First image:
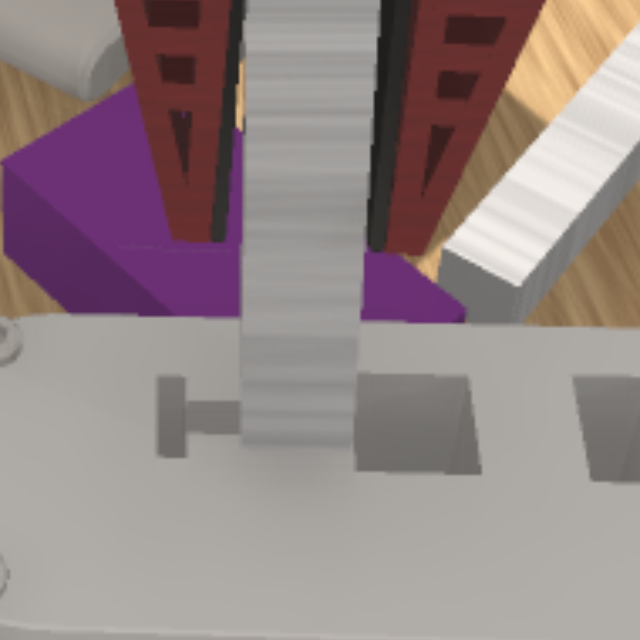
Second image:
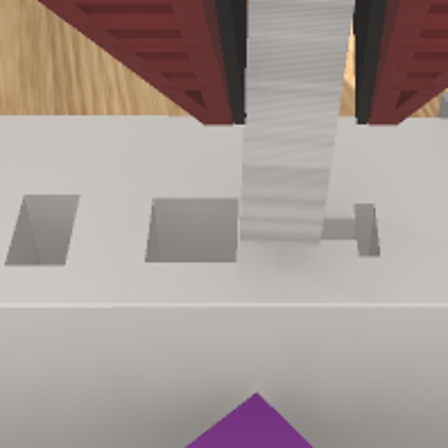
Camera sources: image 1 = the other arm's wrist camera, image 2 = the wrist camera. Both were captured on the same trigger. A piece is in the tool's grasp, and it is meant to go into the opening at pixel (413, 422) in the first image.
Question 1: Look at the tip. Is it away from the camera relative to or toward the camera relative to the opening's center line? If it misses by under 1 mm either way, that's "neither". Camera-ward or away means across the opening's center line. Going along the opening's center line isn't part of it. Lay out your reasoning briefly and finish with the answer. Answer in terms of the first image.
The first image: tip at [294, 408], opening at [413, 422]
The second image: tip at [280, 212], opening at [193, 229]
Let g be the gap along the axis, d the offset away from the first image's camera, and s the offset to the right in the first image
s ≈ -13.3 mm
In the first image it looks -1.2 mm out along the axis: 0.62 g + 0.79 d + 0.03 s = -1.2
In the second image it looks 1.5 mm out along the axis: 0.68 g - 0.7 d + 0.22 s = 1.5
Solving: g = 3.0 mm, d = -3.4 mm
Final answer: Toward
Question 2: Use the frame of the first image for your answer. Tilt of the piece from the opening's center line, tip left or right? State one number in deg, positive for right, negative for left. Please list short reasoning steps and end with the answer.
Tip at [294, 408]
50 mm back along its center line: [307, 58]
If it were straight, that would be at [331, 88]
The difference has a component of 29.4 px left
At about 10.34 px/mm, that's 29.4 / 10.34 = 2.8 mm
Its upper end leans asin(2.8 / 50) = 3° that way, so its tip points right
Final answer: 3
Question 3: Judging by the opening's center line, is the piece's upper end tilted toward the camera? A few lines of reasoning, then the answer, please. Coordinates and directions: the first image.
If it were straight, the piece would be seen about 38° from end-on
It's seen about 43° from end-on
Its upper end leans 43 - 38 = 5° away from the camera, so its tip points toward the camera
Final answer: No
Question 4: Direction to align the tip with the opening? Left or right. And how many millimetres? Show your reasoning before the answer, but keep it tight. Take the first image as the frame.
Tip at [294, 408], opening at [413, 422]
Gap along the axis ≈ 3.0 mm
Pushed straight in, it lands at [292, 424]
Its miss has a component of 118.9 px left
Scale that way ≈ 8.91 px/mm
Offset = 118.9 / 8.91 = 13.3 mm
Final answer: Right, 13.3 mm
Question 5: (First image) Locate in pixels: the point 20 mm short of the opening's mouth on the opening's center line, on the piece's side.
[434, 308]
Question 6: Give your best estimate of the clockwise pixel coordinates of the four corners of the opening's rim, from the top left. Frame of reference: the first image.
[347, 372], [468, 375], [482, 475], [356, 471]
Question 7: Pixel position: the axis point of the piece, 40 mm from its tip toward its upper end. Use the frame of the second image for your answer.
[298, 12]
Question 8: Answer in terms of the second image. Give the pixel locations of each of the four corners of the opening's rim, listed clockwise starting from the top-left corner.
[153, 197], [238, 197], [236, 262], [144, 262]
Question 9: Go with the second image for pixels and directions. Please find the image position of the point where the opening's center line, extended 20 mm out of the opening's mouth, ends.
[186, 134]
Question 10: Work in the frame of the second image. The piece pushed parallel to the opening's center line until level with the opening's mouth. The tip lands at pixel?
[280, 225]
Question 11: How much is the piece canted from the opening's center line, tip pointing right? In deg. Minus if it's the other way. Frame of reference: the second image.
-2
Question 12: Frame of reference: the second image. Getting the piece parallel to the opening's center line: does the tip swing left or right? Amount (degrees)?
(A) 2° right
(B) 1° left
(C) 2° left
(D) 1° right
A
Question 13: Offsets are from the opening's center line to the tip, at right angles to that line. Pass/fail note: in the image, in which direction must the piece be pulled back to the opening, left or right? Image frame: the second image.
Left
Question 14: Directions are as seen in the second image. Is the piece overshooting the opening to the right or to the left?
right
